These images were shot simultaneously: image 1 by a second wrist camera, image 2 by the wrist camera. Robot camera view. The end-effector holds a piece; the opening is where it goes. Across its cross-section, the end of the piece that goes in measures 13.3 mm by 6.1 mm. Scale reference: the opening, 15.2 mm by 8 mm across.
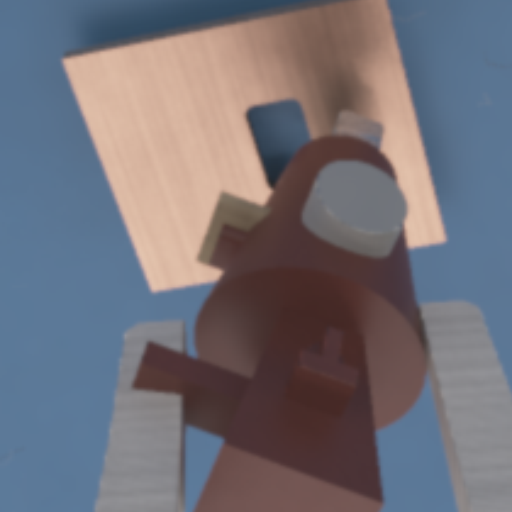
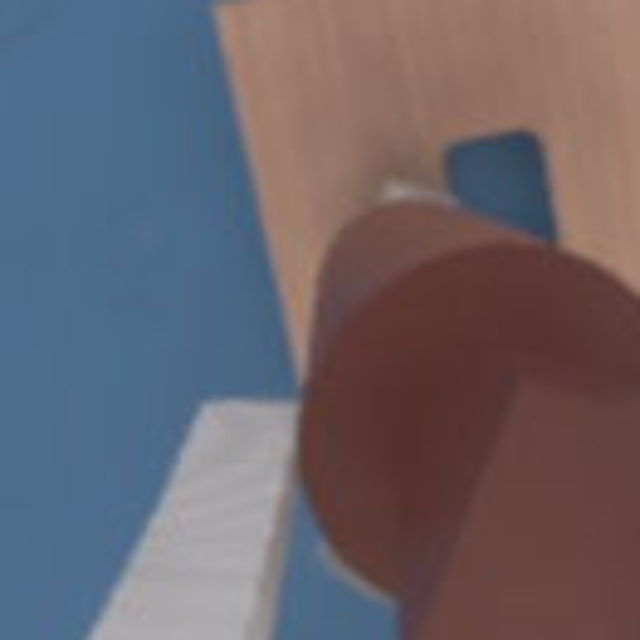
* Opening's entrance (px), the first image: (284, 146)
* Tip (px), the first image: (348, 150)
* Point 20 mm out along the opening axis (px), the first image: (280, 245)
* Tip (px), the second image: (394, 266)
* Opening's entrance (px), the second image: (505, 225)
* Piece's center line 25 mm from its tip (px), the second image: (463, 381)
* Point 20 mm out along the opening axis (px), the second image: (525, 321)
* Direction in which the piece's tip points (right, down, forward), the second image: [-0.26, -0.40, 0.88]
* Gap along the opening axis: 4 mm
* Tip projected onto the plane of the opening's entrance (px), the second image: (393, 248)
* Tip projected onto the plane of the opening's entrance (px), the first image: (347, 133)

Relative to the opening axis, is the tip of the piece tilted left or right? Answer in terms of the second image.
Left

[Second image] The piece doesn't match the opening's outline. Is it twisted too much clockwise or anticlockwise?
clockwise

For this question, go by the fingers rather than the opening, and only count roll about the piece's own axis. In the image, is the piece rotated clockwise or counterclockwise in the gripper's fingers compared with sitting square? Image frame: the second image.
clockwise

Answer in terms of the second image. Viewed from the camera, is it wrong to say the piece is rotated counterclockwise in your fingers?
Yes

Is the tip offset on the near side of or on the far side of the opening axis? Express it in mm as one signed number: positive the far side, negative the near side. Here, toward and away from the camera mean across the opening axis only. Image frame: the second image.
+1

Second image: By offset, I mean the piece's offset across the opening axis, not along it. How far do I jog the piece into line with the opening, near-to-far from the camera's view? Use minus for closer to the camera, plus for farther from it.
-1 mm

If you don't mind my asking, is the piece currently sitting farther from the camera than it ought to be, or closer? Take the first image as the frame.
closer

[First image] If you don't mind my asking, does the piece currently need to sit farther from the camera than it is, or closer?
farther

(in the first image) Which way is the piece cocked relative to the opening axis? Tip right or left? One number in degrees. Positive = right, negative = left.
+9
